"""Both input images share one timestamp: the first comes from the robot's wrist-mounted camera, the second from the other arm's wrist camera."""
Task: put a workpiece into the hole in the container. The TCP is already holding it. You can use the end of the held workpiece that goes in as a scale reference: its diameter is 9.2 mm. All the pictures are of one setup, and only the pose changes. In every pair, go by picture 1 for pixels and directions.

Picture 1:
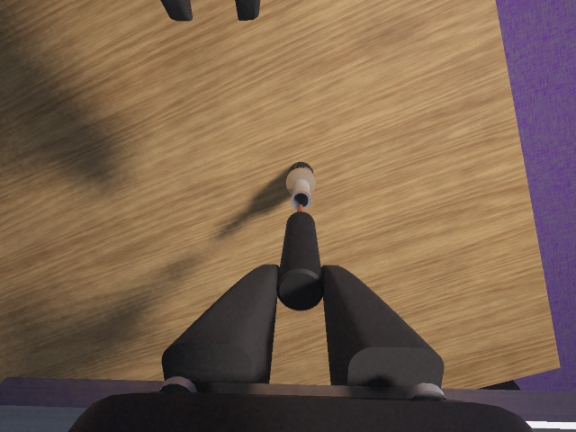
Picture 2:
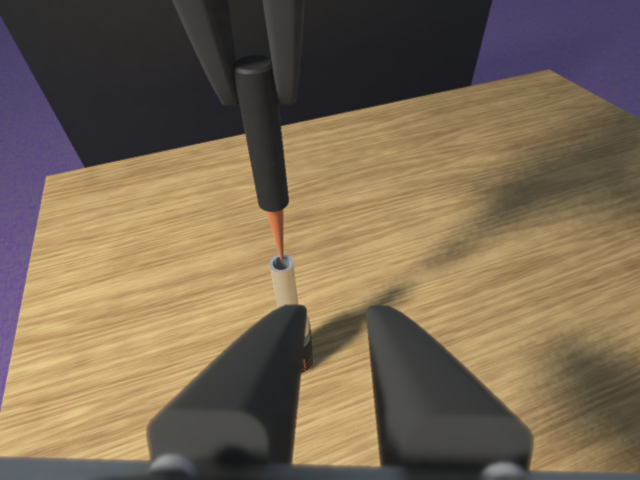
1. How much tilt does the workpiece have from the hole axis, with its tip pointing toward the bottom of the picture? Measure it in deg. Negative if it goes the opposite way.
0

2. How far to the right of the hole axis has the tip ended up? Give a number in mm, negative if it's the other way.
0

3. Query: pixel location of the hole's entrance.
[300, 200]

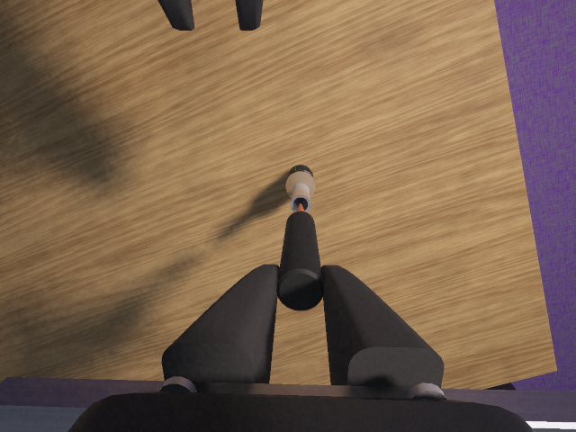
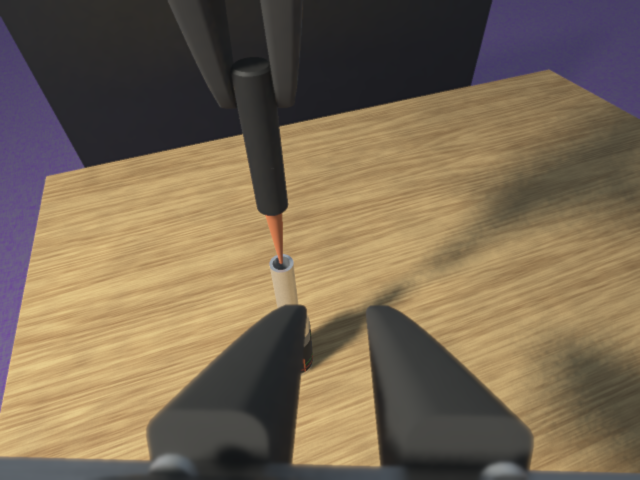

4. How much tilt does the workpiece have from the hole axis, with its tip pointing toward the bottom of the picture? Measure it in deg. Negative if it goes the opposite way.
0

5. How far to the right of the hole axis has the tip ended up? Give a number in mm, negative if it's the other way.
0

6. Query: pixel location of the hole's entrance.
[300, 204]
